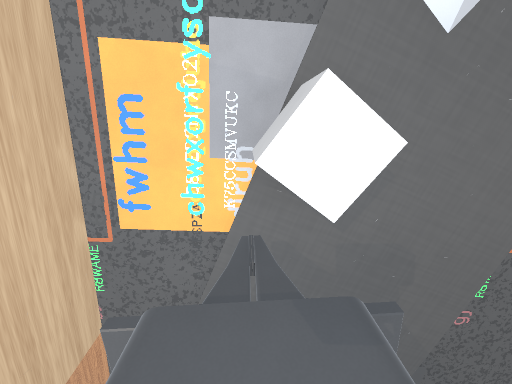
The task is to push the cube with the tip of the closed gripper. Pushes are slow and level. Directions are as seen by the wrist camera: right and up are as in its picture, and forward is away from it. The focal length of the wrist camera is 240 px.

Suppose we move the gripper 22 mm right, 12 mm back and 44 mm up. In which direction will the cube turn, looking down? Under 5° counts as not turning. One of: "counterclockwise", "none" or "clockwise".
clockwise

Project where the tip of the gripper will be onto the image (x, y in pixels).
(289, 169)

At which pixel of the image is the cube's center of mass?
(316, 147)

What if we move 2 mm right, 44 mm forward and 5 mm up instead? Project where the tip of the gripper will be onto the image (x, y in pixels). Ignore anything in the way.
(254, 223)

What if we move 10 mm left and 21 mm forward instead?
(238, 234)

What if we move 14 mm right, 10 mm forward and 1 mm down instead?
(272, 238)

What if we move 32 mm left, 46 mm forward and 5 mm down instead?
(214, 235)

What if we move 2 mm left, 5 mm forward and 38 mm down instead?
(247, 298)

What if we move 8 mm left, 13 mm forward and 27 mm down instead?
(239, 276)

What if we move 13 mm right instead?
(271, 240)
